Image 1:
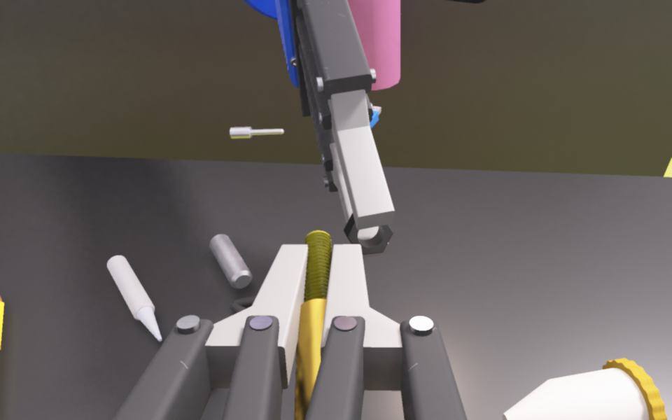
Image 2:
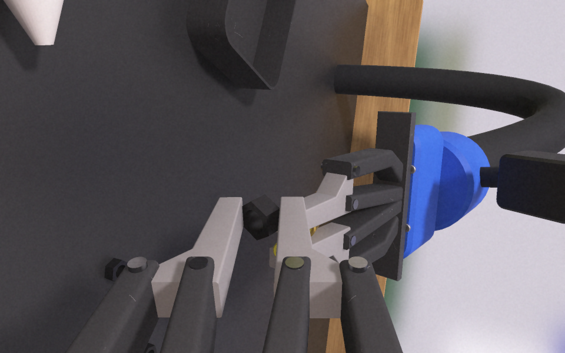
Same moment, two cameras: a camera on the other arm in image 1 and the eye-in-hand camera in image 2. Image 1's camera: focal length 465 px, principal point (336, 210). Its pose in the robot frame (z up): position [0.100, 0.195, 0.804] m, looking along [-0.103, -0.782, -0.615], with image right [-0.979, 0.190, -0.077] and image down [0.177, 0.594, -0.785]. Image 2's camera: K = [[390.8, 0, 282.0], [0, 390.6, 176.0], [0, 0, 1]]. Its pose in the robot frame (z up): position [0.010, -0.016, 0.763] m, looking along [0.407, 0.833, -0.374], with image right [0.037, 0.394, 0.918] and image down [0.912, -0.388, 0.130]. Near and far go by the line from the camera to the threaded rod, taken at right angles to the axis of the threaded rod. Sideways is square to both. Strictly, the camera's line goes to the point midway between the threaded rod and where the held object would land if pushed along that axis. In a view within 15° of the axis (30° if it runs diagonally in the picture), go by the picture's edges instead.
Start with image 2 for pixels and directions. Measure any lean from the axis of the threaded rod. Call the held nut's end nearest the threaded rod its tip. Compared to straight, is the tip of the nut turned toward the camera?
Yes

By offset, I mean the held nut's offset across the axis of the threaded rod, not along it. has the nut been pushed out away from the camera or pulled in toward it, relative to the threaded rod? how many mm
pulled in toward the camera, 10 mm

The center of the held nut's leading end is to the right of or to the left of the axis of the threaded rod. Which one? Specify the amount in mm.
Left, 13 mm

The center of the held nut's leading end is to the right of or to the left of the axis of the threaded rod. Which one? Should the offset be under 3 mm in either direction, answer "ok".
Left
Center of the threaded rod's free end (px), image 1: (318, 239)
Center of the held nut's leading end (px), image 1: (370, 235)
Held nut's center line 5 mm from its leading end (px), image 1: (367, 229)
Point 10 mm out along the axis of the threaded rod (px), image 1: (317, 216)
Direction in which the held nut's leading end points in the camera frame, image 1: [0.17, 0.30, -0.94]
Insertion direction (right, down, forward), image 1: [0.04, 0.67, -0.74]
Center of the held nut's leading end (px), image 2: (268, 213)
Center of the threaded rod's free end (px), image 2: (282, 252)
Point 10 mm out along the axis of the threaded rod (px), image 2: (273, 264)
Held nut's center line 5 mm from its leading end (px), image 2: (257, 219)
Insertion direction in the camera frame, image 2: [0.33, -0.25, 0.91]
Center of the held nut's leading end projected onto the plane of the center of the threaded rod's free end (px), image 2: (272, 209)
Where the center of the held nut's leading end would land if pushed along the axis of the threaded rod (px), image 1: (372, 245)

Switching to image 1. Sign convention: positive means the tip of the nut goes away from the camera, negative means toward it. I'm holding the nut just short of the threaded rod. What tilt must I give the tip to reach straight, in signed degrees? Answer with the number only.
23

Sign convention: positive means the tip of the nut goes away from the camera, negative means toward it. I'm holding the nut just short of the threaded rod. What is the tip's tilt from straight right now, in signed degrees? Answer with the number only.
-23

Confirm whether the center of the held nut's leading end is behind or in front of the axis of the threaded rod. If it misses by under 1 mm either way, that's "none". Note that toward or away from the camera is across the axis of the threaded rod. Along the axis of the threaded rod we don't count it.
Behind

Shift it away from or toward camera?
Toward
